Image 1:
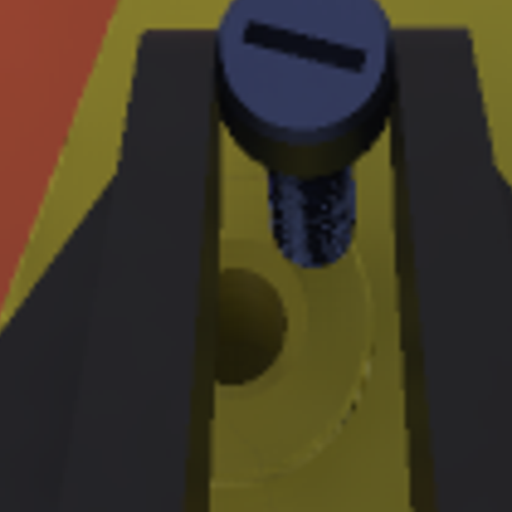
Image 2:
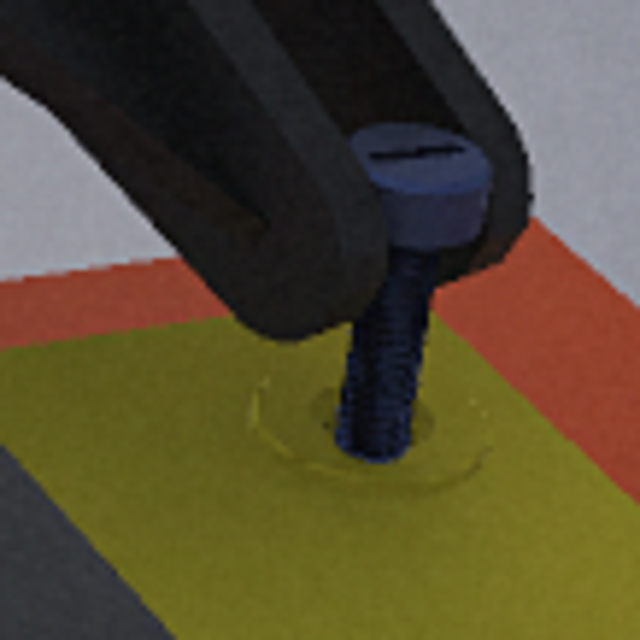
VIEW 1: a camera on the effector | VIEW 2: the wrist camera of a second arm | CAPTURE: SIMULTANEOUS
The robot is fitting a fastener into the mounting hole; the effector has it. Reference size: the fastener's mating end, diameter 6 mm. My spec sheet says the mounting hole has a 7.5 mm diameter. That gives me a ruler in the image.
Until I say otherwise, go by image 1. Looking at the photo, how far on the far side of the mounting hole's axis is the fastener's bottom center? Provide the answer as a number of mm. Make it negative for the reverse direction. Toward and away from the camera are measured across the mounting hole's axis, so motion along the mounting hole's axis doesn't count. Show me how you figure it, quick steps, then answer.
Image 1: bottom at x=313, y=226, mounting hole at x=232, y=316
Image 2: bottom at x=370, y=445, mounting hole at x=371, y=416
Let g be the gap along the axis, d the offset away from image 1's camera, and s the offset to the right in image 1
s ≈ 6.0 mm
In image 1 it looks 4.7 mm out along the axis: 0.36 g + 0.93 d - 0.05 s = 4.7
In image 2 it looks -2.3 mm out along the axis: 0.87 g - 0.29 d - 0.4 s = -2.3
Solving: g = 1.7 mm, d = 4.7 mm
Answer: +4.7
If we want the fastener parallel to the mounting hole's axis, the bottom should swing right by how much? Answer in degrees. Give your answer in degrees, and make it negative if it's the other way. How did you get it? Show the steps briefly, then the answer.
Bottom at x=313, y=226
20 mm back along its center line: x=306, y=87
If it were straight, that would be at x=309, y=86
The difference has a component of 3.4 px left
At about 15.65 px/mm, that's 3.4 / 15.65 = 0.2 mm
Its upper end leans asin(0.2 / 20) = 1° that way, so its bottom points right
Answer: -1
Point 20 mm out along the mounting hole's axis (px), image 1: x=219, y=182
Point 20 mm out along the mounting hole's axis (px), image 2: x=406, y=193
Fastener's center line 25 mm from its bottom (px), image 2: x=416, y=155
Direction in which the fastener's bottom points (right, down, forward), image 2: [-0.13, 0.83, 0.54]
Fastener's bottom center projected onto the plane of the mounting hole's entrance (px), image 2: x=367, y=464
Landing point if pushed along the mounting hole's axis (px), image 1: x=314, y=237
